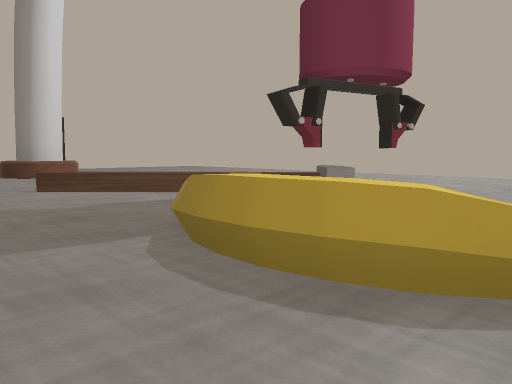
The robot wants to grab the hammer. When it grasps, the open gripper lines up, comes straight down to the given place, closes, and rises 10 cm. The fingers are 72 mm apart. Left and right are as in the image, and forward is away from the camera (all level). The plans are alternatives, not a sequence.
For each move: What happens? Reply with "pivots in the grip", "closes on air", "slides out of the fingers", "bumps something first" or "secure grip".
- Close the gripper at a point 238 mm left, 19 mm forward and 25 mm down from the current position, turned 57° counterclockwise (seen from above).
pivots in the grip
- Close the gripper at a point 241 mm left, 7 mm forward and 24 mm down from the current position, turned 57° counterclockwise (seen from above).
pivots in the grip
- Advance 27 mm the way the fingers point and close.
secure grip
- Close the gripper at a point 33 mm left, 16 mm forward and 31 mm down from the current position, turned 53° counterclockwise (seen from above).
secure grip
